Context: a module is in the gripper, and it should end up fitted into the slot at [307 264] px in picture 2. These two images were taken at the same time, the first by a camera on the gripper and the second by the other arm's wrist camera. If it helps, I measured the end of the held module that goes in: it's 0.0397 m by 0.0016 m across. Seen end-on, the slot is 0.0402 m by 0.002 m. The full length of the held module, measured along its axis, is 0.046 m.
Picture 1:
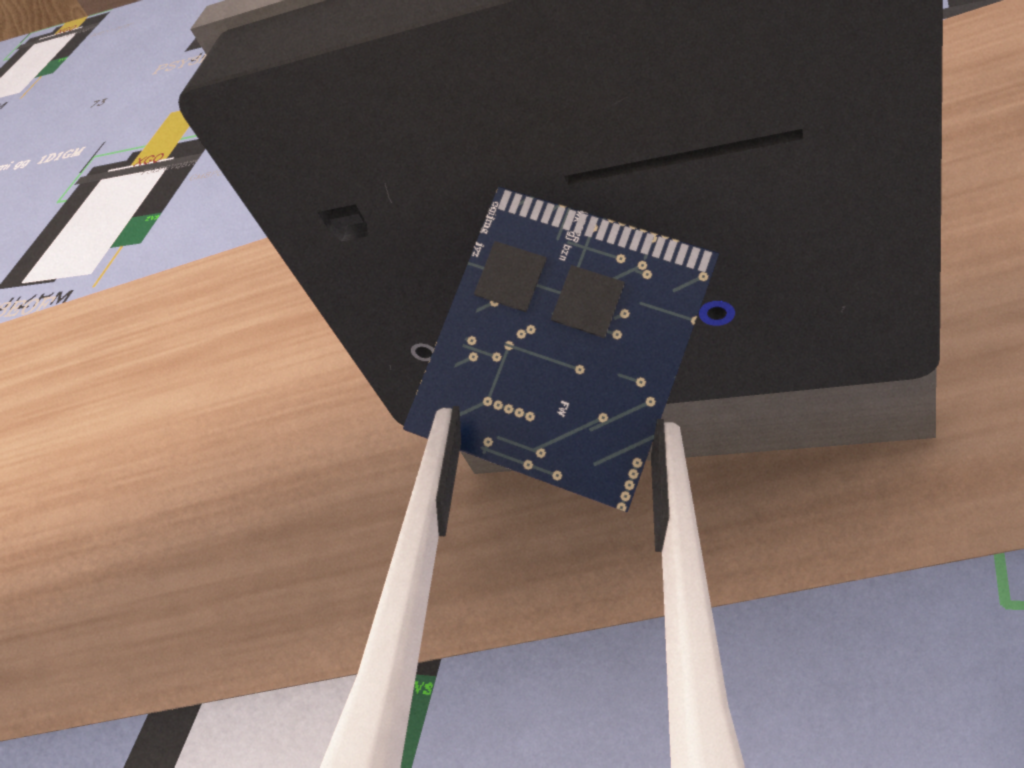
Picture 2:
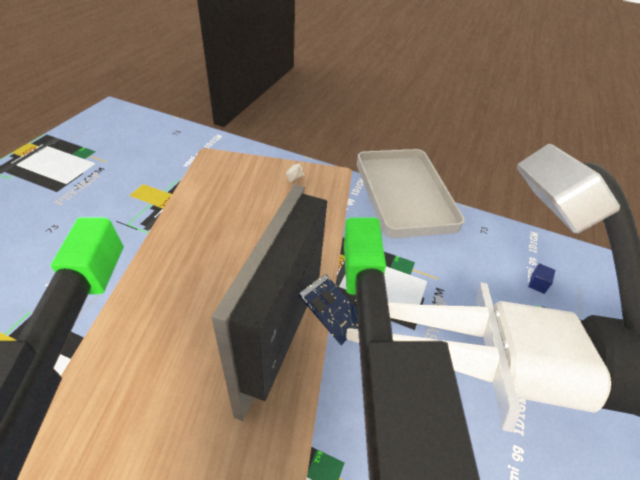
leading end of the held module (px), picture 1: [606, 220]
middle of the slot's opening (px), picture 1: [678, 158]
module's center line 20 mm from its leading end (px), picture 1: [566, 326]
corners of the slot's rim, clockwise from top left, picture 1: [564, 176], [802, 128], [803, 139], [567, 185]
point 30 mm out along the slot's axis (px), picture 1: [673, 280]
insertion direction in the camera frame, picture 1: [0.15, -0.77, 0.63]
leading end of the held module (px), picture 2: [312, 283]
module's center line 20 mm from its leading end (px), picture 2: [330, 304]
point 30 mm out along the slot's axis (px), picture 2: [346, 276]
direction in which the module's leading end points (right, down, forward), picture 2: [-0.65, -0.74, 0.14]
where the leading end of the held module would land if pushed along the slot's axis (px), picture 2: [301, 280]
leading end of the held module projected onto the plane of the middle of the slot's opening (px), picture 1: [609, 189]
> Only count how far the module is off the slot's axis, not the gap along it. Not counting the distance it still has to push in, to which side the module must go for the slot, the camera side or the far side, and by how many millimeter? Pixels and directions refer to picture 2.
To the far side, 5.1 mm.
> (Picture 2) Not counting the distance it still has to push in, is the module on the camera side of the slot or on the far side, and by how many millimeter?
On the camera side, 5.1 mm.
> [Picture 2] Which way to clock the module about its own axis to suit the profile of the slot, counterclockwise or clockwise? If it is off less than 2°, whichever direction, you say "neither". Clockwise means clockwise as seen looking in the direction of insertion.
counterclockwise
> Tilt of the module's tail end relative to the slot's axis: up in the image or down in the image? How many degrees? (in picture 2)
32° down
